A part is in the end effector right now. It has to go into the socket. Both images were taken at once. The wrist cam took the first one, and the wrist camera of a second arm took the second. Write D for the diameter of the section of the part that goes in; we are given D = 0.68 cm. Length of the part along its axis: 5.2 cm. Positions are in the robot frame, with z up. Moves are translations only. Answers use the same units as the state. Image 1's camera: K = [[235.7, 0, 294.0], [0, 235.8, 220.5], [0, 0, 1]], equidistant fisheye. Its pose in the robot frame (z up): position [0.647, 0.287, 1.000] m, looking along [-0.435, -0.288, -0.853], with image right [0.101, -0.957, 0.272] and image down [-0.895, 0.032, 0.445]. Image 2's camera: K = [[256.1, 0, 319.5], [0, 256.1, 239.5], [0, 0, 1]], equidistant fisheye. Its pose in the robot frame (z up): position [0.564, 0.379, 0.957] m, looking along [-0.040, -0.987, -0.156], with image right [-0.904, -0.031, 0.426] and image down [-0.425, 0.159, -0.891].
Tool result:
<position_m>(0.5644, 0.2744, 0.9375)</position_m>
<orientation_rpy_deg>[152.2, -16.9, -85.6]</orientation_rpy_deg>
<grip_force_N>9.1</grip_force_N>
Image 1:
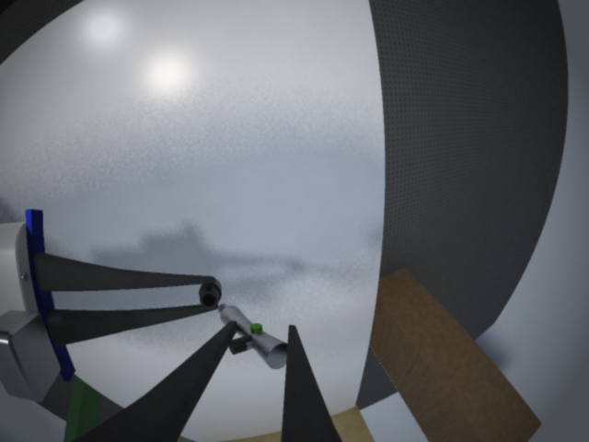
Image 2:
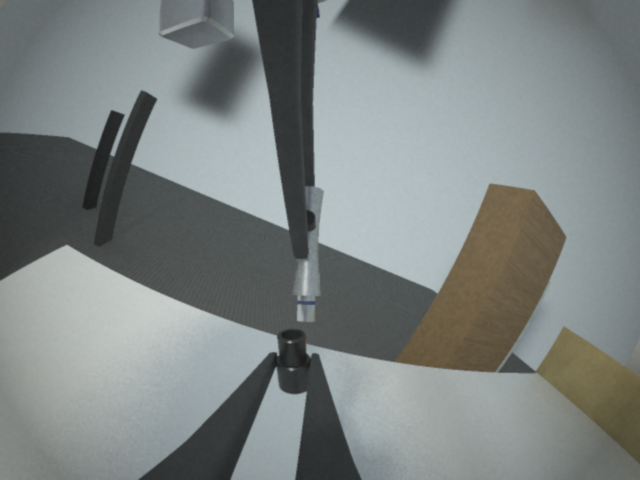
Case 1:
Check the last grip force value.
9.1 N

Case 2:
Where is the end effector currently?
(0.5644, 0.2744, 0.9375)
